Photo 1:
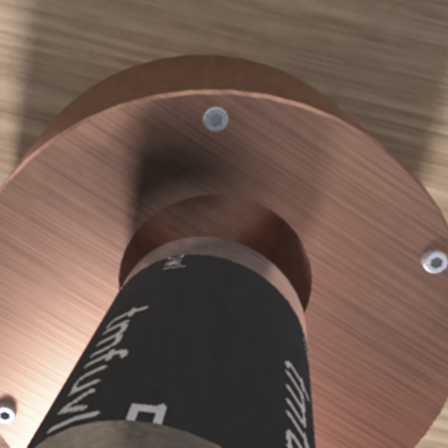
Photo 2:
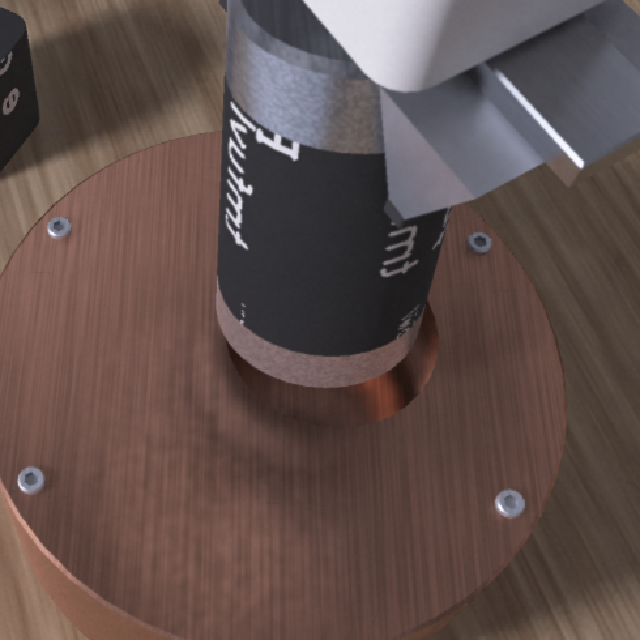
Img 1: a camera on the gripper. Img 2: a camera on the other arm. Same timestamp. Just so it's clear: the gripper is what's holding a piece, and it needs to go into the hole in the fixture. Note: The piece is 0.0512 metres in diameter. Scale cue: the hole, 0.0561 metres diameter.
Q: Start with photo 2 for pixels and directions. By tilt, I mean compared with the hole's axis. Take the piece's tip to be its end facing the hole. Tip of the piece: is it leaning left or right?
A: Right.
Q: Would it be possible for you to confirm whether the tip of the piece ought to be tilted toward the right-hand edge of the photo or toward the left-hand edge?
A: It ought to be tilted toward the left-hand edge.
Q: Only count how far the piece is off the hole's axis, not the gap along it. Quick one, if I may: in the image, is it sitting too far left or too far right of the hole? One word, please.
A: left
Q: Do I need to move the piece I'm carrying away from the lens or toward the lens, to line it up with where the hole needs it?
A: I need to move it away from the lens.
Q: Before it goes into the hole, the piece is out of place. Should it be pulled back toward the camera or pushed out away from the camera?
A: Pushed out
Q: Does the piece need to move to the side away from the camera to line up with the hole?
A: Yes
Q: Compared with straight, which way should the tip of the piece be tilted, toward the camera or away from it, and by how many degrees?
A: Away from the camera, 11°
